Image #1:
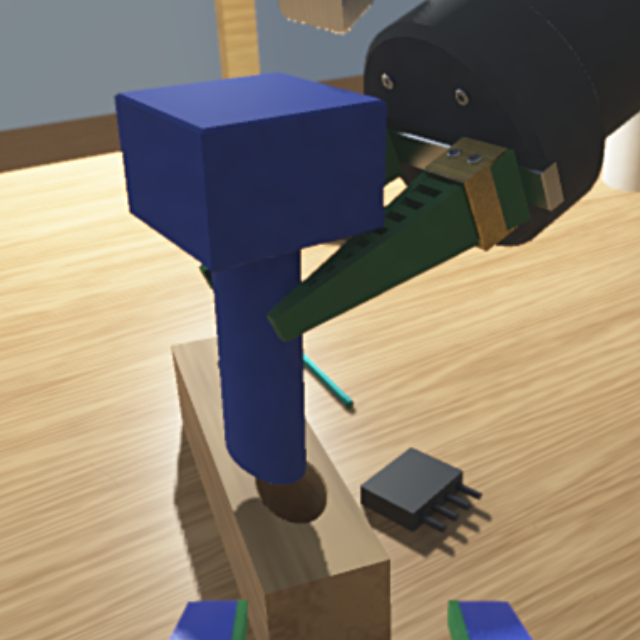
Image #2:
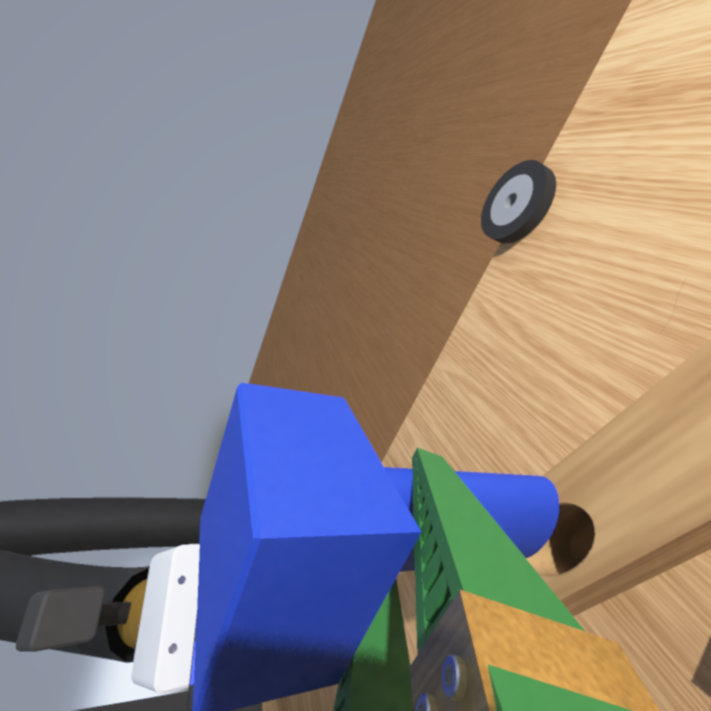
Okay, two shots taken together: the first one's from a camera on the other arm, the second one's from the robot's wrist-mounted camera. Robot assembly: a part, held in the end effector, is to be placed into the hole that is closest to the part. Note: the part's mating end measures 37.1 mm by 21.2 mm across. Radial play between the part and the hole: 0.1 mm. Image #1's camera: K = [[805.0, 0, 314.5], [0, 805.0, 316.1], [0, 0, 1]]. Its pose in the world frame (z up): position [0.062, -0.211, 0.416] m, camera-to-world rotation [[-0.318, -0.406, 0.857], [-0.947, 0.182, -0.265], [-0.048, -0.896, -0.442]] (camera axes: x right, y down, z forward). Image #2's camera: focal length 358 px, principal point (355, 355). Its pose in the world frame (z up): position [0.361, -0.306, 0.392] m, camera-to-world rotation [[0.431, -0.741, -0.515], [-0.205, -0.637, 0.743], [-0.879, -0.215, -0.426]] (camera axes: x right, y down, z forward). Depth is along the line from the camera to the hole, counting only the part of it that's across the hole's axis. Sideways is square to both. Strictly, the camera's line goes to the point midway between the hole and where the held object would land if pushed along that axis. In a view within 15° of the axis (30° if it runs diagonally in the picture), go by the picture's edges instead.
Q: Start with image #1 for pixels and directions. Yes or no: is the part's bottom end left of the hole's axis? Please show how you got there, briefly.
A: Tip at (264, 454), hole at (290, 486)
Gap along the axis ≈ 12.4 mm
Pushed straight in, it lands at (267, 484)
Its miss has a component of 23.0 px left
Scale that way ≈ 3.04 px/mm
Offset = 23.0 / 3.04 = 7.6 mm
Answer: yes
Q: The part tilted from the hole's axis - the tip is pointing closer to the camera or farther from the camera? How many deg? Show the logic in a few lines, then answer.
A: If it were straight, the part would be seen about 54° from end-on
It's seen about 54° from end-on
Its back end leans 54 - 54 = 0°
Answer: 0°
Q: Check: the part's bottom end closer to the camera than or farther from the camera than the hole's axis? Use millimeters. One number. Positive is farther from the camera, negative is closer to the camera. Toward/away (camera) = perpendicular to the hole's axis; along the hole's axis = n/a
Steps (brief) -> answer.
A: Image #1: tip at (264, 454), hole at (290, 486)
Image #2: tip at (527, 517), hole at (552, 540)
Let g be the gap along the axis, d the offset away from image #1's camera, and s the offset to the right in image #1
s ≈ -7.5 mm
In image #1 it looks 10.8 mm out along the axis: 0.79 g + 0.62 d + 0.01 s = 10.8
In image #2 it looks 6.9 mm out along the axis: 0.58 g - 0.8 d - 0.16 s = 6.9
Solving: g = 12.3 mm, d = 1.8 mm
Answer: 1.8
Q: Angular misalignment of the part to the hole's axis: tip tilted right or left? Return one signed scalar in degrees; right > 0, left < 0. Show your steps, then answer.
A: Tip at (264, 454)
50 mm back along its center line: (257, 315)
If it were straight, that would be at (252, 315)
The difference has a component of 5.4 px right
At about 3.39 px/mm, that's 5.4 / 3.39 = 1.6 mm
Its back end leans asin(1.6 / 50) = 2° that way, so its tip points left
Answer: -2
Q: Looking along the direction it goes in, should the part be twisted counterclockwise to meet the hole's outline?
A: No.
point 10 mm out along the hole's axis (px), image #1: (289, 461)
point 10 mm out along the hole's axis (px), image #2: (535, 540)
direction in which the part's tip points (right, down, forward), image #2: [0.88, 0.18, 0.44]
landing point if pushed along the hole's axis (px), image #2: (547, 518)
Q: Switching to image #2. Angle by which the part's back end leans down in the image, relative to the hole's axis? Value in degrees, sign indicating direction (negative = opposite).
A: 2
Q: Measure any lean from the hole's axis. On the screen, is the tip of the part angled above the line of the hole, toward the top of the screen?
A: Yes
